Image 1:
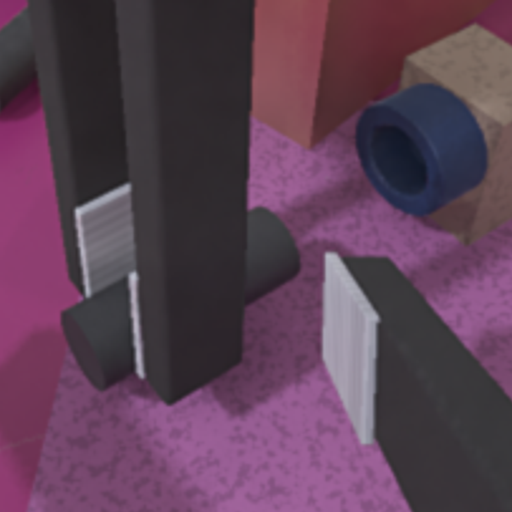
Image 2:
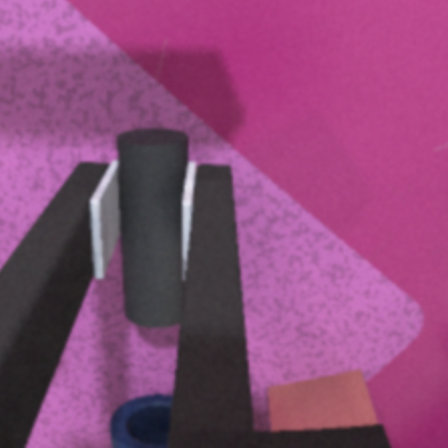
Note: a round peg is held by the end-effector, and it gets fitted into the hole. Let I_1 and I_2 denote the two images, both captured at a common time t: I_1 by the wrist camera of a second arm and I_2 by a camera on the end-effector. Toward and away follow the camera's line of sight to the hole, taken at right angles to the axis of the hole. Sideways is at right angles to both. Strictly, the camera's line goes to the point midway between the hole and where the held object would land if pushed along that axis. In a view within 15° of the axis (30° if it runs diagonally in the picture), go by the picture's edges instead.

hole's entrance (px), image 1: (396, 161)
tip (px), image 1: (274, 242)
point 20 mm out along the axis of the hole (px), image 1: (323, 201)
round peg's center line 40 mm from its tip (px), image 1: (100, 340)
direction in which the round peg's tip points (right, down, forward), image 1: [0.83, -0.37, 0.41]
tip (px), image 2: (157, 311)
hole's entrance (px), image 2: (157, 422)
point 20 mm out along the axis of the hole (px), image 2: (154, 362)
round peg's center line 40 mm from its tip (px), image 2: (152, 153)
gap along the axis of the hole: 31.7 mm
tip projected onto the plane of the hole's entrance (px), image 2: (161, 410)
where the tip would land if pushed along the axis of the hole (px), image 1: (391, 178)
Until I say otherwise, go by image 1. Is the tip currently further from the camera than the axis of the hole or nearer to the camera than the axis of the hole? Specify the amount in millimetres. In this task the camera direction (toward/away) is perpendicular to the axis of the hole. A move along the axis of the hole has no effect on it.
further, 4.5 mm
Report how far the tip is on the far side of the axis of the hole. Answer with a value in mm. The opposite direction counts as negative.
+4.5
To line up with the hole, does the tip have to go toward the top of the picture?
yes
